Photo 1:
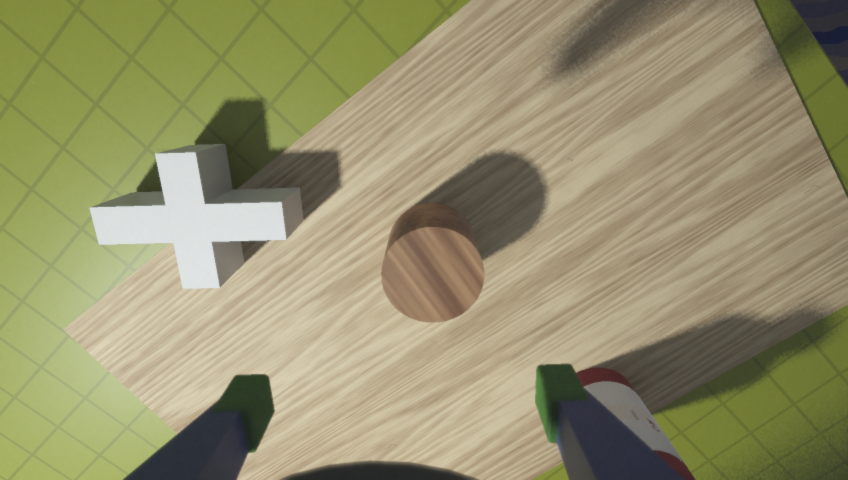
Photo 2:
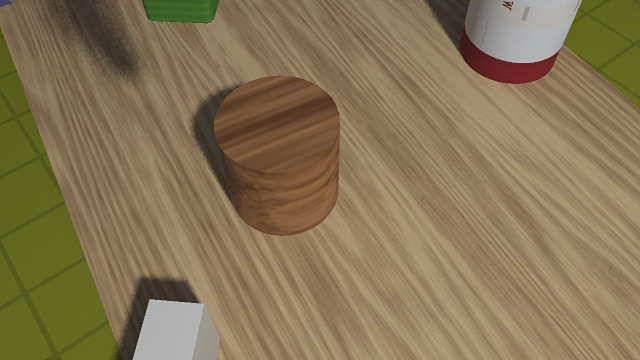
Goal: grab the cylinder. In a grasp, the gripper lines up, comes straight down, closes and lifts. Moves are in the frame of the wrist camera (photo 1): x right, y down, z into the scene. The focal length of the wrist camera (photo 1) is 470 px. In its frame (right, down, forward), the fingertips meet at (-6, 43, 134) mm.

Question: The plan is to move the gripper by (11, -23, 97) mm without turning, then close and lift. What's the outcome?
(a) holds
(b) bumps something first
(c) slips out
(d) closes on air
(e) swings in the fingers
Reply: a

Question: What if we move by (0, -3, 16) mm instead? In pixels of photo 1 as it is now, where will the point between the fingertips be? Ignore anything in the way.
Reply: (405, 362)

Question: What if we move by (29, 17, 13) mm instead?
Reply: (497, 429)

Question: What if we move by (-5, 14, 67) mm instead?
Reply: (398, 370)
